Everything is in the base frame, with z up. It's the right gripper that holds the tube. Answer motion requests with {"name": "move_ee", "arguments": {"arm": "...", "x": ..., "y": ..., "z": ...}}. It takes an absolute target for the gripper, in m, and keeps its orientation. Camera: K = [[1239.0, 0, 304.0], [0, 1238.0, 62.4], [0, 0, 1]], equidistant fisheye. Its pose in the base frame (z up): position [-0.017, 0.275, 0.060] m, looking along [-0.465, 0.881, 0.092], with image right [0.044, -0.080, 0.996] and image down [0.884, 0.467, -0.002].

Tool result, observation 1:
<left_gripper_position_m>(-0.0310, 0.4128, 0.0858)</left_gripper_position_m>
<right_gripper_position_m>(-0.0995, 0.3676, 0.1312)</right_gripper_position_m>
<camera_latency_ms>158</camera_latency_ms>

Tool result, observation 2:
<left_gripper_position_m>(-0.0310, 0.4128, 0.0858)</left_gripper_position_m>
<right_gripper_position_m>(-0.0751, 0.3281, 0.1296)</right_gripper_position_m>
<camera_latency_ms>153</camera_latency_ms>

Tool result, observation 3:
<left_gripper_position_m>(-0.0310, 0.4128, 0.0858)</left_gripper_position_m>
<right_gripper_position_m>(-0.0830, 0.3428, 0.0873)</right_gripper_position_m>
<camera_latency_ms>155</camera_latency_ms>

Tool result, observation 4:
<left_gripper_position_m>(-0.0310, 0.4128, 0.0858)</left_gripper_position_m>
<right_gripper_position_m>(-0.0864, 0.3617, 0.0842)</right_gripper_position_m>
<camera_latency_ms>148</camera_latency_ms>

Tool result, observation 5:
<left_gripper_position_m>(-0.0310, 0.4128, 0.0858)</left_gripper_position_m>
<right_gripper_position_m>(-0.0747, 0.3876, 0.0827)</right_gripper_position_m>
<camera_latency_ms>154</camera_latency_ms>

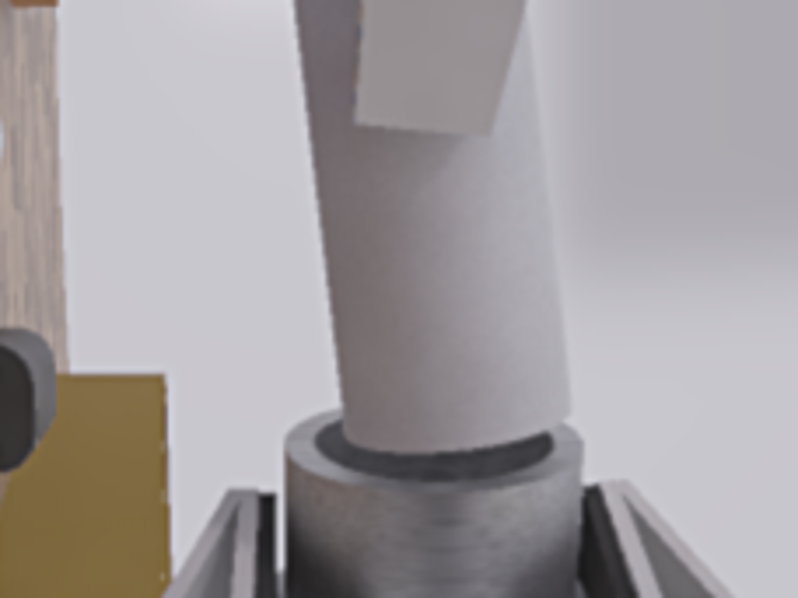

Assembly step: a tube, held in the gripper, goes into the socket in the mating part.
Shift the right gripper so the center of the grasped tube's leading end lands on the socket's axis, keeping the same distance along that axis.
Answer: {"name": "move_ee", "arguments": {"arm": "right", "x": -0.0754, "y": 0.3888, "z": 0.0804}}
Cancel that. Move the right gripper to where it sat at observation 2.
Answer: {"name": "move_ee", "arguments": {"arm": "right", "x": -0.0751, "y": 0.3281, "z": 0.1296}}
